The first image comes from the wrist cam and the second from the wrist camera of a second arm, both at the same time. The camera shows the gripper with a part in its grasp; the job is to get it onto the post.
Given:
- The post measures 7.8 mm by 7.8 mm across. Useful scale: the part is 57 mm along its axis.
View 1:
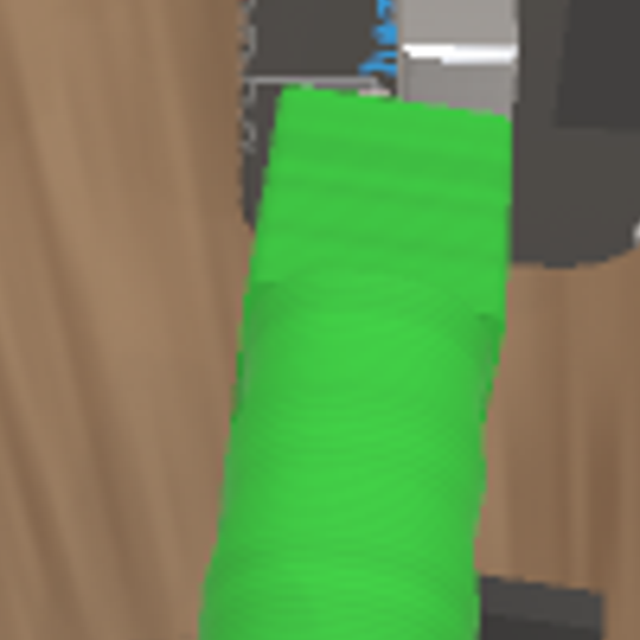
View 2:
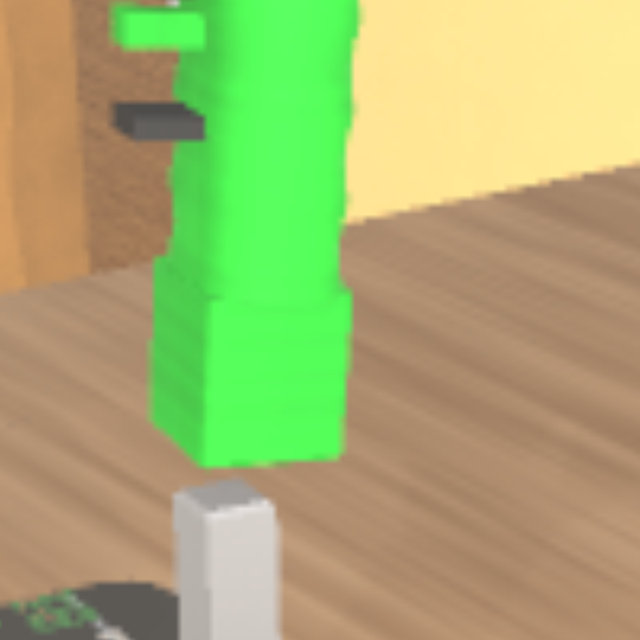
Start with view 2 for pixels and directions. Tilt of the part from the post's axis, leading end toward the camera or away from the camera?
Toward
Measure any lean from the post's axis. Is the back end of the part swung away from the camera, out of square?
Yes
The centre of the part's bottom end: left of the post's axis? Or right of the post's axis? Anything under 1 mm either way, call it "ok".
Right
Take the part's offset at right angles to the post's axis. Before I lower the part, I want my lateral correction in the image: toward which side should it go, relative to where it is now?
The left.
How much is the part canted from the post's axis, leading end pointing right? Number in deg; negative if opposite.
-5
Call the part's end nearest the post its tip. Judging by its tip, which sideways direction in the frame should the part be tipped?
Right
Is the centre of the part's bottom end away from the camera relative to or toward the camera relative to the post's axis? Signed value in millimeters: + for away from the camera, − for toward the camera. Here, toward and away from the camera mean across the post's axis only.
6
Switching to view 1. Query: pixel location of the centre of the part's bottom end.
(385, 179)
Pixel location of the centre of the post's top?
(458, 95)
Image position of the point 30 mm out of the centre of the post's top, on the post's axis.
(481, 464)
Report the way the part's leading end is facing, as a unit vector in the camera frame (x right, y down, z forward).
[0.11, -0.58, 0.81]
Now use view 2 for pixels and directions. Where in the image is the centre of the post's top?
(224, 494)
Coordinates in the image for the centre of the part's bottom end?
(244, 438)
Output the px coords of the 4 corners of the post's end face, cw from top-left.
(180, 489), (238, 477), (267, 499), (209, 512)
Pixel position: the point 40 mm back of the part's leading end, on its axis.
(266, 44)
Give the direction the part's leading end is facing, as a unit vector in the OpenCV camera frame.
[-0.11, 0.89, 0.45]
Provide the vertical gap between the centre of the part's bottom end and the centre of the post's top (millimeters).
3 mm
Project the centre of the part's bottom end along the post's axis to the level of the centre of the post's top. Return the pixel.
(245, 469)
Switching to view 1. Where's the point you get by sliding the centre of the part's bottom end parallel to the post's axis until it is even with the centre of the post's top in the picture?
(384, 143)
